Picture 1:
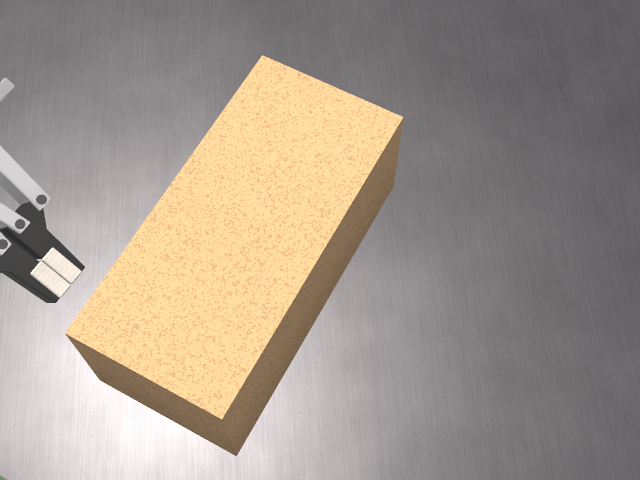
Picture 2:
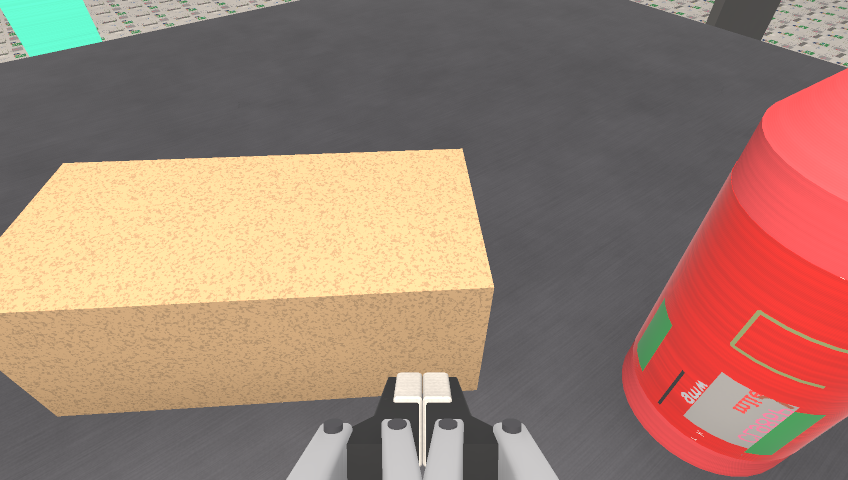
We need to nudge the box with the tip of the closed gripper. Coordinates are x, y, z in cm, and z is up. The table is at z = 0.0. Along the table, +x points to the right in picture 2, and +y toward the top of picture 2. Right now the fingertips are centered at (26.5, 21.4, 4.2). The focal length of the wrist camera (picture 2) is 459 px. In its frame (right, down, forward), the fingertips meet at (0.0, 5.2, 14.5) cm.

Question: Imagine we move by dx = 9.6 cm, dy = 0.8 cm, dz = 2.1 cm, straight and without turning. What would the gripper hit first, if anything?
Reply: The bottle

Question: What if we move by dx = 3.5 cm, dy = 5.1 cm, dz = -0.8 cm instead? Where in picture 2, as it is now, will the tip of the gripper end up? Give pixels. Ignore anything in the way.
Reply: (508, 294)

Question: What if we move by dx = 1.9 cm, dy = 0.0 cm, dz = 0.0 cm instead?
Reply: (483, 403)

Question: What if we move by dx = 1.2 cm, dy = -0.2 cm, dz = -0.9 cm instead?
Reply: (457, 420)

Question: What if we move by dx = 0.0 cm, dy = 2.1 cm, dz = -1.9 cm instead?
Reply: (422, 375)

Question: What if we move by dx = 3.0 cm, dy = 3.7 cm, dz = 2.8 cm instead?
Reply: (514, 258)
